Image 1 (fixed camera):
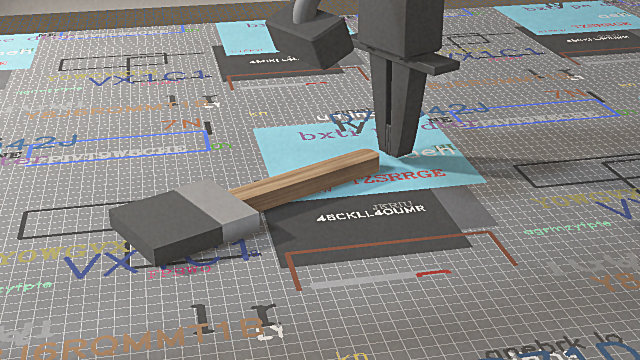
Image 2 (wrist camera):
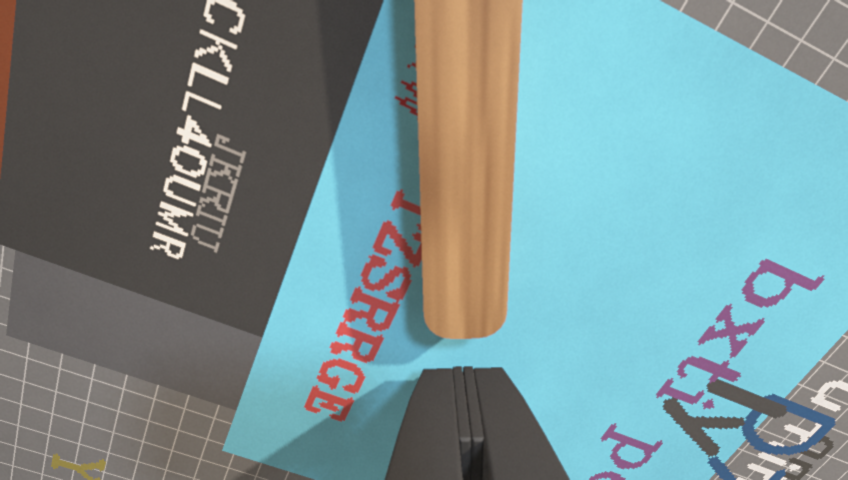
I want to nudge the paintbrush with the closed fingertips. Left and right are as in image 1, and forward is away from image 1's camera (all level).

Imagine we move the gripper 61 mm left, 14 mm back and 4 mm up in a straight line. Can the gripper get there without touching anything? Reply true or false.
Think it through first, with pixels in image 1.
Path of the gripper's tip: [395, 152] to [311, 155]
Height above the table: 6 mm to 10 mm
After 13 mm, a finger hits the paintbrush at [372, 149].
Answer: false
